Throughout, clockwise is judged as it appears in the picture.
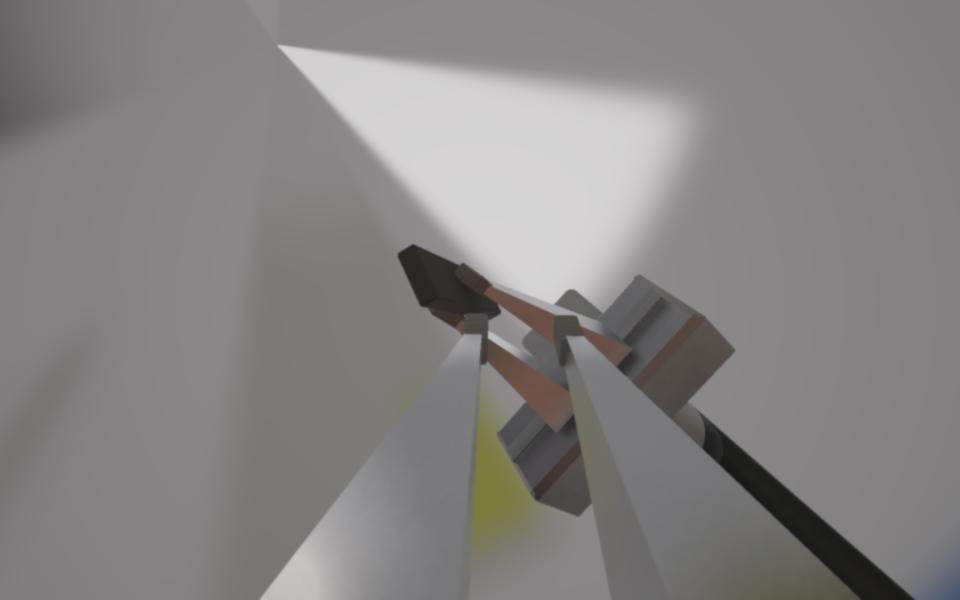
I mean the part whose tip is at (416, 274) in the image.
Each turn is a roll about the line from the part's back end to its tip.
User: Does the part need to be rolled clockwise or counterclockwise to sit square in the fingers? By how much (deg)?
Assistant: Counterclockwise, 21°
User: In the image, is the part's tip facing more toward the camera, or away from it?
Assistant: Toward
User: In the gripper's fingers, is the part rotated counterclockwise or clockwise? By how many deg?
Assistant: Clockwise, 21°
